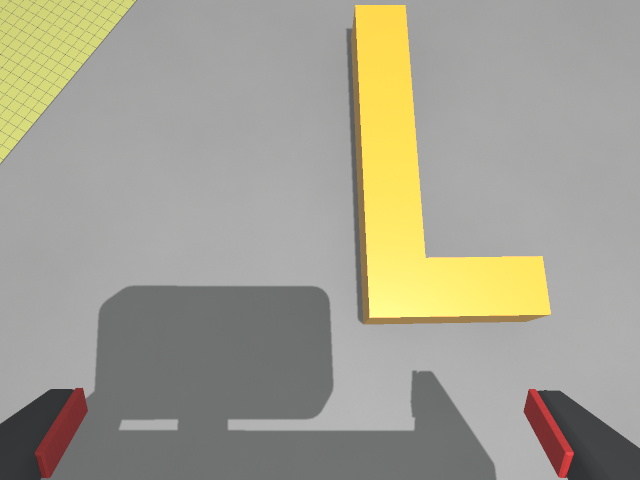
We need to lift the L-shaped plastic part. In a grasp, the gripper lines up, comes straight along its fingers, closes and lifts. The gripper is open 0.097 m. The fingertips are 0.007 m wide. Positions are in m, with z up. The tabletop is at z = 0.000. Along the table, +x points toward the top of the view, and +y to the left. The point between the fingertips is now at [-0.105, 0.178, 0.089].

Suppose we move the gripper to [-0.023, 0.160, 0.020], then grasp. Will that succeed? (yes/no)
yes
